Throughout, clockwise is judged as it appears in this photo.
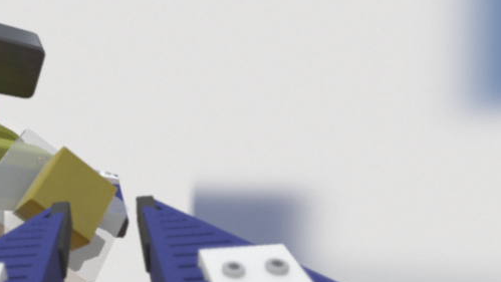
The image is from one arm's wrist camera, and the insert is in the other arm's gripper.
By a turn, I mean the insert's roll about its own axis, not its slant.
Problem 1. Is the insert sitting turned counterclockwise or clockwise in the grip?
Clockwise
